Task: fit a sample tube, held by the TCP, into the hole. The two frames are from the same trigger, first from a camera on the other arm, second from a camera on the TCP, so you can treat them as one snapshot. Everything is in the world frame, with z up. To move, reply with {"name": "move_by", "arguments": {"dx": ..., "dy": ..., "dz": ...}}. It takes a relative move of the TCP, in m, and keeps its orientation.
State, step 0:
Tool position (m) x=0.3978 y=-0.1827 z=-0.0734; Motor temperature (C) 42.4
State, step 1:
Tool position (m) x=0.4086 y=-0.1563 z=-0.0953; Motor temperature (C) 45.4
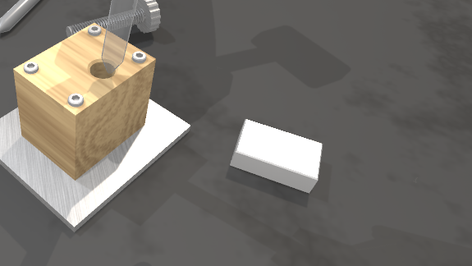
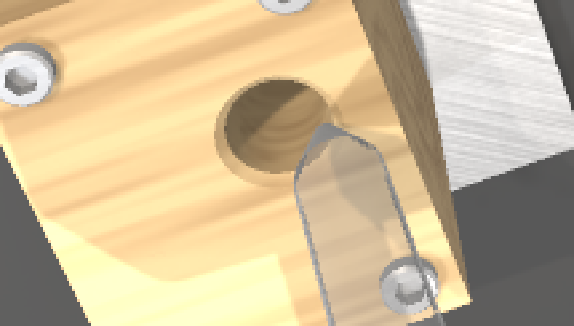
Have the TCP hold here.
{"name": "move_by", "arguments": {"dx": 0.0000, "dy": 0.0000, "dz": 0.0000}}

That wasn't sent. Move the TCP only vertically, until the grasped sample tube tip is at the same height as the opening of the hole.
{"name": "move_by", "arguments": {"dx": 0.0000, "dy": 0.0000, "dz": -0.0016}}
